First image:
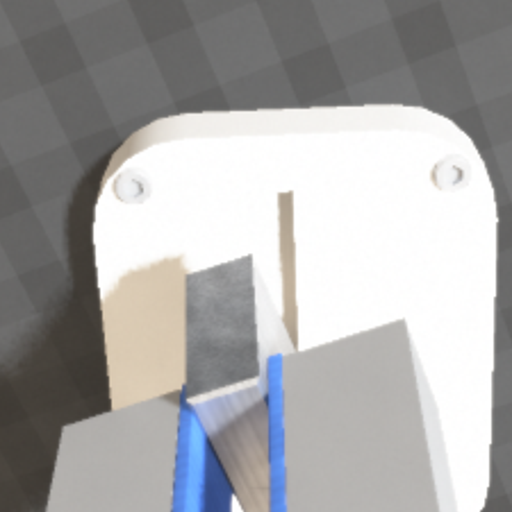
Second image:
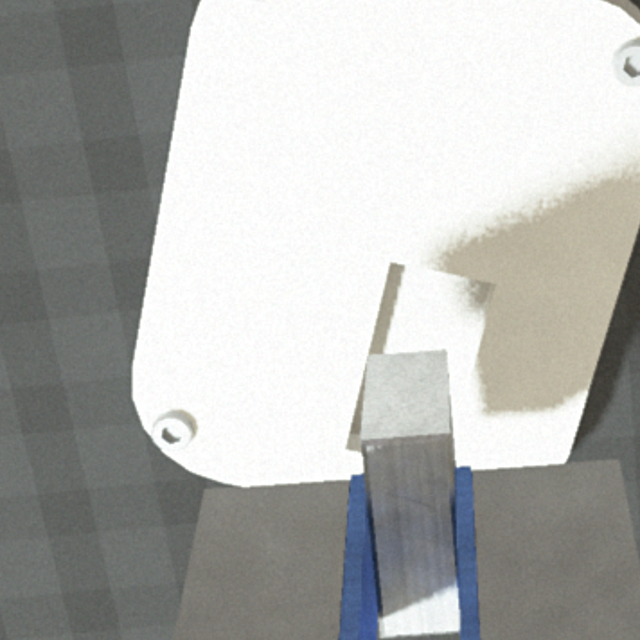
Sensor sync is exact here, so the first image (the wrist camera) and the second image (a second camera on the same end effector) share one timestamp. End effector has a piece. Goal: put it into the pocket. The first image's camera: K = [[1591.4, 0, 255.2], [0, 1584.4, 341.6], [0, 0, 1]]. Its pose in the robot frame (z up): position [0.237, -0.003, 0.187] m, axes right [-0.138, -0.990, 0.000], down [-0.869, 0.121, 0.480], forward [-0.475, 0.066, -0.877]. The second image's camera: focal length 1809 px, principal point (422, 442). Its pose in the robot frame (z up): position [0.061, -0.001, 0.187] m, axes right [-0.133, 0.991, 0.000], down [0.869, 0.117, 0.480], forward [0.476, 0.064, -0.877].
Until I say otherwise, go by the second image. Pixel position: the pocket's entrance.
(418, 368)
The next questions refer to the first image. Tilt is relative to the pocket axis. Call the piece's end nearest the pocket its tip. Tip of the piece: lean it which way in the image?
Right
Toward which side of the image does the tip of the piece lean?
Left
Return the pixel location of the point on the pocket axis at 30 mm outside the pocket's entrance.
(249, 401)
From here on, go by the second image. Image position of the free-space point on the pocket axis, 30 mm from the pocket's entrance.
(417, 508)
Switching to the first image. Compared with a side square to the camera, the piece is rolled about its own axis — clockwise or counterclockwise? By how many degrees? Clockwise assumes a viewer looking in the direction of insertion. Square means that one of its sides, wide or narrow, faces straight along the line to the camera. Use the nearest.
18 degrees counterclockwise
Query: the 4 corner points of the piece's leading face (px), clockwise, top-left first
(192, 274), (249, 255), (304, 379), (249, 396)
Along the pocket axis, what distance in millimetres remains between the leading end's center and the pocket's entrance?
14.9 mm
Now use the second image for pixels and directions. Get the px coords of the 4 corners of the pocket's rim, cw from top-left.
(389, 261), (495, 284), (445, 470), (344, 449)
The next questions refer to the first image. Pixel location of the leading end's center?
(249, 328)
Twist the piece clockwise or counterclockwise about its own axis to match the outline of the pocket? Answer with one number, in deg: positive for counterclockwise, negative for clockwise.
-18
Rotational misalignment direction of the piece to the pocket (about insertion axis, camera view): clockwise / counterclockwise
counterclockwise
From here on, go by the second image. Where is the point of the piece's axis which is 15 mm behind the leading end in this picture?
(414, 499)
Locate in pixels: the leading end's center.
(415, 441)
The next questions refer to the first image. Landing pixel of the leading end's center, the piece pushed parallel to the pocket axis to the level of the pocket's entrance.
(249, 271)
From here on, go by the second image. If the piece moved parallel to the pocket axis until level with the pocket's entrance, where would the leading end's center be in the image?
(416, 376)
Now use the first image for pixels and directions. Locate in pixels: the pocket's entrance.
(250, 278)
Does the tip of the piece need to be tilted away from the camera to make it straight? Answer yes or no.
yes
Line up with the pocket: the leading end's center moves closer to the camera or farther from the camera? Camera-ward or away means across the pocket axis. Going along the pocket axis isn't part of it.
Farther
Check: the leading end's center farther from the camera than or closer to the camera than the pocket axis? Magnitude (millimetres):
1.0 mm closer
